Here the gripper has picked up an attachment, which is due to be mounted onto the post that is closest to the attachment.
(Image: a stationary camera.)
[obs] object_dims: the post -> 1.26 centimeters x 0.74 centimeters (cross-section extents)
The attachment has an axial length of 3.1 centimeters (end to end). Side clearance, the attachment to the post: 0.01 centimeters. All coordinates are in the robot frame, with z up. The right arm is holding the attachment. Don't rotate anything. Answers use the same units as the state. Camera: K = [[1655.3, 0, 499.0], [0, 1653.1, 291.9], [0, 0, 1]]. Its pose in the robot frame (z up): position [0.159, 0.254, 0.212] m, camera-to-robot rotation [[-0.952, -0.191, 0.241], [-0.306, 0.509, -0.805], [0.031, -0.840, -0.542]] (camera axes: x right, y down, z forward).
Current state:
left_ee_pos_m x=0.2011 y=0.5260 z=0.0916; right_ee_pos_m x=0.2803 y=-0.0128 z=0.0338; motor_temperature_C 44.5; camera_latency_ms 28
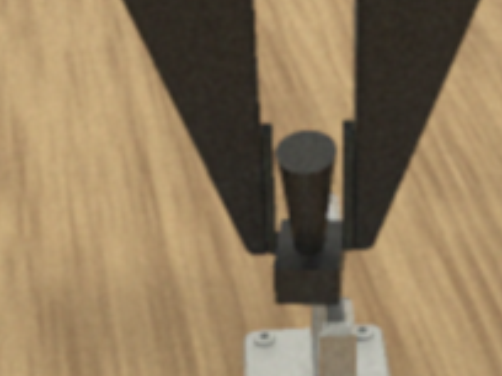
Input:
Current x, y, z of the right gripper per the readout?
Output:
x=0.2803 y=-0.0128 z=0.0338
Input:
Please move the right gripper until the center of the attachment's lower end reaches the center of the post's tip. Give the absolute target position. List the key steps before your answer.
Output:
Now at x=0.2803 y=-0.0128 z=0.0338
Move by x=-0.0086 y=0.0073 z=-0.0011
x: 0.2803 - 0.0086 = 0.2717
y: -0.0128 + 0.0073 = -0.0055
z: 0.0338 - 0.0011 = 0.0327
=> x=0.2717 y=-0.0055 z=0.0327
